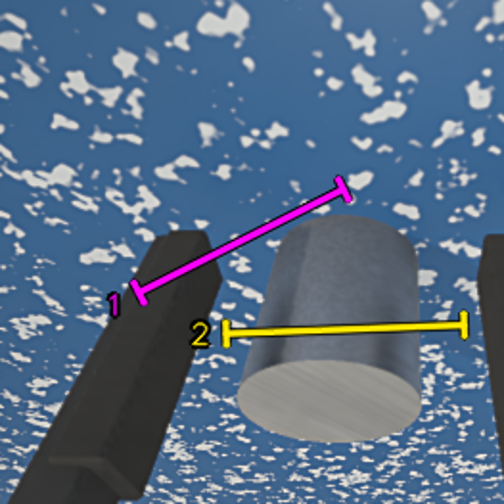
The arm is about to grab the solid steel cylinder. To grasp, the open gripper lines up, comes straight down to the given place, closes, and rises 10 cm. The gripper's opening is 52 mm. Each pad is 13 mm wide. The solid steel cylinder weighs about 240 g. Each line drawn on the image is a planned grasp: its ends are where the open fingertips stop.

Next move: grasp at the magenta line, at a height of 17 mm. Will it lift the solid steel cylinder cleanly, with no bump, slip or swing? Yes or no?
No
